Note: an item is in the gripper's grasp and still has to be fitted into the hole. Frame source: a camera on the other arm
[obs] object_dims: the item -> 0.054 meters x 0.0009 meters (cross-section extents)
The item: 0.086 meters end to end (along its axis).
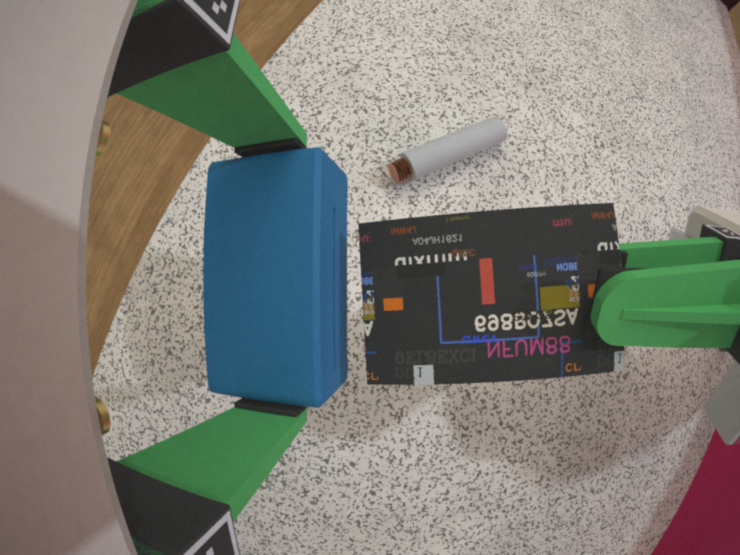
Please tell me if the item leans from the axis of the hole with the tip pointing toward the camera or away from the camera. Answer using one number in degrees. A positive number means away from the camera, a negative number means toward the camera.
5
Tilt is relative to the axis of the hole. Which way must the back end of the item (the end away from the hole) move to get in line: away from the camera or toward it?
Away from the camera
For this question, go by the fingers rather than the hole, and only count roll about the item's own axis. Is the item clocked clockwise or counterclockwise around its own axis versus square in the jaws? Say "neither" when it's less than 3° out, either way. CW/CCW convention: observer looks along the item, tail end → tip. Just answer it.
clockwise
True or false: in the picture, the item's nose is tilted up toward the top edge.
False
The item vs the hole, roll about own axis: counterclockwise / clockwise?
clockwise
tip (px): (362, 304)
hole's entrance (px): (333, 288)
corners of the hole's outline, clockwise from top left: (333, 207), (335, 208), (335, 366), (333, 368)
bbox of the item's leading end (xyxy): [358, 227, 367, 380]
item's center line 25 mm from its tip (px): (438, 300)
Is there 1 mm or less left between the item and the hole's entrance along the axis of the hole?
no
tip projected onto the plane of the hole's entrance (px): (334, 303)
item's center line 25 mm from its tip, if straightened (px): (439, 305)
